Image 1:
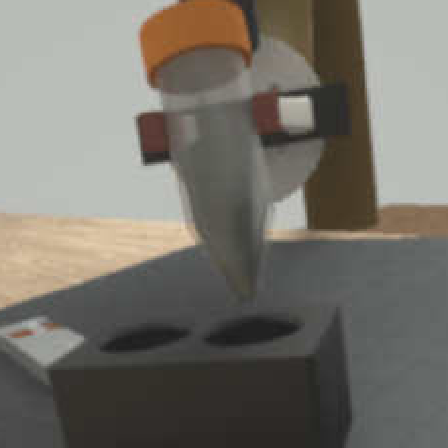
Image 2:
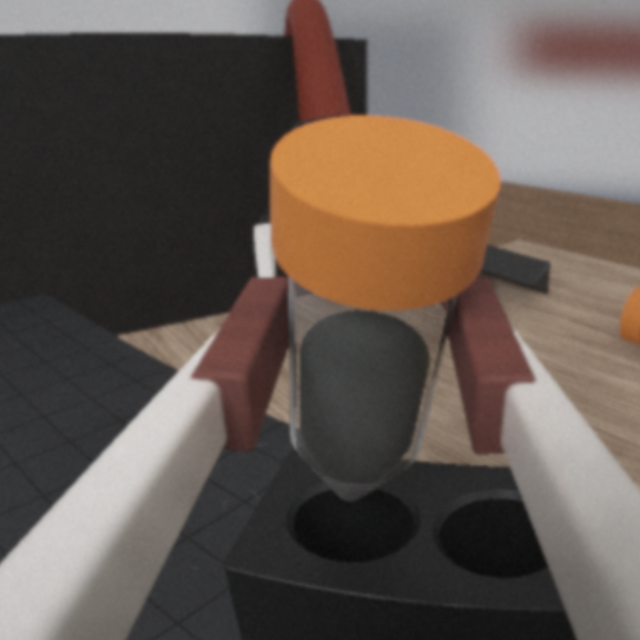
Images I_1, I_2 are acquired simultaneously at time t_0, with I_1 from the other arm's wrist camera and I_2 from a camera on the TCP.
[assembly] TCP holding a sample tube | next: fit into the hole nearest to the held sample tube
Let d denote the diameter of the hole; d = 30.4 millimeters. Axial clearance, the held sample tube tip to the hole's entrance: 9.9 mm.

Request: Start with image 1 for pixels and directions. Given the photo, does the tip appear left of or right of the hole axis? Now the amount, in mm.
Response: right, 0.5 mm
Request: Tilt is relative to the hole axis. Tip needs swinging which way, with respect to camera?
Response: Away from the camera.
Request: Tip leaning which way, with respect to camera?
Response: Toward the camera.
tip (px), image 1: (247, 298)
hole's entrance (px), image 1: (250, 329)
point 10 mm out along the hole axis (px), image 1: (246, 299)
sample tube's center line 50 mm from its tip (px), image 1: (215, 146)
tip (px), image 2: (350, 488)
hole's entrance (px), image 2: (353, 516)
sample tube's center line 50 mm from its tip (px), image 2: (365, 350)
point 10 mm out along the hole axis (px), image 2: (352, 487)
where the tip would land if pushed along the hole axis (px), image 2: (351, 517)
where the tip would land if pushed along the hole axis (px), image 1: (252, 328)
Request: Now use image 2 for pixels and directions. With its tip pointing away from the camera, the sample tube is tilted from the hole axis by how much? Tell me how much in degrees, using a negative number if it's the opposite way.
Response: +20
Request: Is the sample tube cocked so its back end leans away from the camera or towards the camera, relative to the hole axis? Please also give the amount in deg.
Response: towards, 20°
